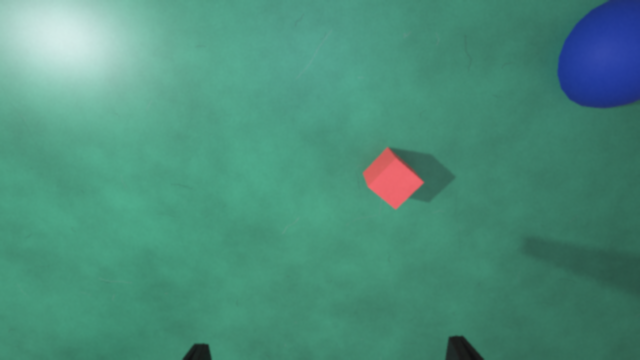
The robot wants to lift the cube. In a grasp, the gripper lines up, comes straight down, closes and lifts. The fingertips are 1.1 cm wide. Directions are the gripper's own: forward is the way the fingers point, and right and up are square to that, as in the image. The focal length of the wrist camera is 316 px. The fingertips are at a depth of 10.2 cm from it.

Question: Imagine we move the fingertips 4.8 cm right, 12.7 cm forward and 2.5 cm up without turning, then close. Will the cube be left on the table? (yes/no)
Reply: yes
